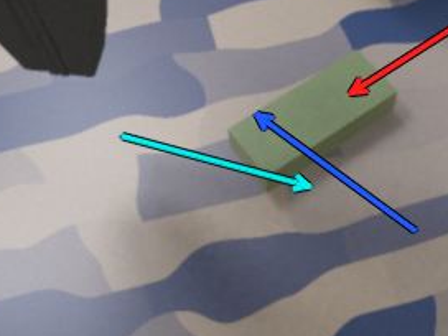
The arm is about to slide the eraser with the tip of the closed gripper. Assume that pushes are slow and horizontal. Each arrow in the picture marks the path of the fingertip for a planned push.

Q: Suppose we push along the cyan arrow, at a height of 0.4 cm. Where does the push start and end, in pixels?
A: From (123, 136) to (308, 186)

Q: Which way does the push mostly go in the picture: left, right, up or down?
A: right

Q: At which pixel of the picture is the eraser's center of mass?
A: (313, 119)

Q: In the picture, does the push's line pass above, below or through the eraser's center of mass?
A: Below it

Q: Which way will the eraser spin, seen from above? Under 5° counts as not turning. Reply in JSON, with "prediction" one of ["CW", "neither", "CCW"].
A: {"prediction": "CCW"}
